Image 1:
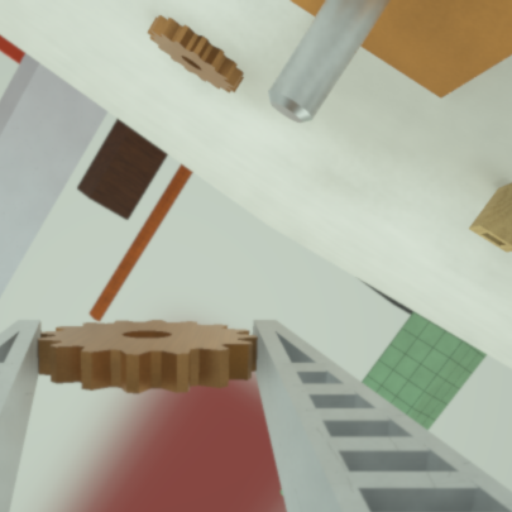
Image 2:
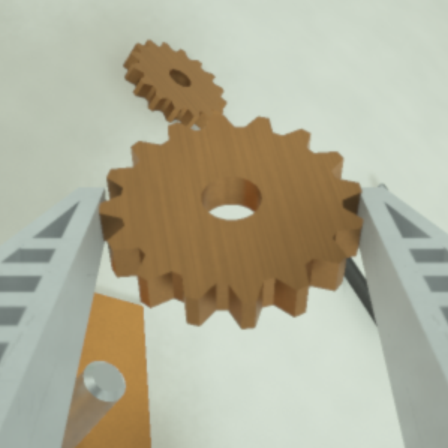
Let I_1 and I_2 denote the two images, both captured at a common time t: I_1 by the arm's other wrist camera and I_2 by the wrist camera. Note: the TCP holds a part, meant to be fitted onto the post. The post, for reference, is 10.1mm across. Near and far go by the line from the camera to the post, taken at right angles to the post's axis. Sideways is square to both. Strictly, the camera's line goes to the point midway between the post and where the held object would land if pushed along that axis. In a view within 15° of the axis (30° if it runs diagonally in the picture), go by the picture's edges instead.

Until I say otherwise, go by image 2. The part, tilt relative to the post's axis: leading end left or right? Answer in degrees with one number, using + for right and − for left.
26
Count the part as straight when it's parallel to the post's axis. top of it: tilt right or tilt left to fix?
right
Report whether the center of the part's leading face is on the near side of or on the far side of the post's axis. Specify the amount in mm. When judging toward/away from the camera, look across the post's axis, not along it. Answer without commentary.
Far side, 0.4 mm
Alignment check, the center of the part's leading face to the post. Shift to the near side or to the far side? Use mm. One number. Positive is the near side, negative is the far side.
0.4
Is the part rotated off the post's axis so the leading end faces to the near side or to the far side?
Far side
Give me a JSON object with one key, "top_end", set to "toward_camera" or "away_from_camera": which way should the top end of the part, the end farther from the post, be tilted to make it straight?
{"top_end": "away_from_camera"}
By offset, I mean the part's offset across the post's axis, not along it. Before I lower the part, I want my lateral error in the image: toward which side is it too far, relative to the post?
The left.
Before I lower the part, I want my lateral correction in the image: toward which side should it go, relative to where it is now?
The right.
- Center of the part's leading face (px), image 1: [147, 334]
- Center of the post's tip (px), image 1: [285, 112]
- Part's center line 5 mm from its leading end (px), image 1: [147, 357]
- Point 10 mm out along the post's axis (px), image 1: [256, 158]
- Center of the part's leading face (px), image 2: [231, 225]
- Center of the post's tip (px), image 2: [107, 377]
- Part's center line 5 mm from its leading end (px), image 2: [231, 206]
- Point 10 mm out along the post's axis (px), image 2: [129, 352]
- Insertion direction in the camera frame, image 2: [-0.53, 0.62, 0.57]
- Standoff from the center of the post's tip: 51.3 mm
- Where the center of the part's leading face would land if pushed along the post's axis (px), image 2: [104, 373]
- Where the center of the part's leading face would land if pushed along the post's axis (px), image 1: [288, 115]
